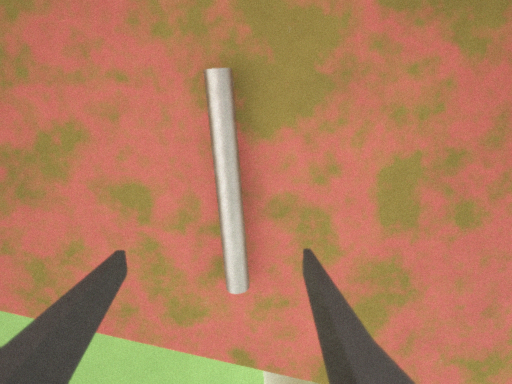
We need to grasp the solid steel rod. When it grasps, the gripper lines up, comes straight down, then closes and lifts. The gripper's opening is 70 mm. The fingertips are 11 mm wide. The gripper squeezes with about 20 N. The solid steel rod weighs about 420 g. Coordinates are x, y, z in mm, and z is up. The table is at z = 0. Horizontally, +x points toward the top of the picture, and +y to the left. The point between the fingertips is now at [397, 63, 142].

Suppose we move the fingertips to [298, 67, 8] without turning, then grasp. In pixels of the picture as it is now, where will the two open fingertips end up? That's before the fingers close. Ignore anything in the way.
[188, 286] and [271, 285]

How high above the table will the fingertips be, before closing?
8 mm

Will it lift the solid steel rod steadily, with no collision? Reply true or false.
false

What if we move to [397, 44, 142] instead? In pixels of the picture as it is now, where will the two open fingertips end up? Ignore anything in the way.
[175, 260] and [350, 259]

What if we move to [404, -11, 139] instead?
[312, 241] and [484, 240]

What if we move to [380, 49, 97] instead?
[185, 247] and [316, 246]

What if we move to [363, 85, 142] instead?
[83, 332] and [248, 330]

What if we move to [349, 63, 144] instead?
[137, 362] and [298, 360]

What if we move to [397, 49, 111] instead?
[177, 228] and [322, 227]

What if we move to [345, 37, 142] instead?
[200, 365] and [357, 363]

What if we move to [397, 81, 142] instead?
[81, 261] and [258, 260]
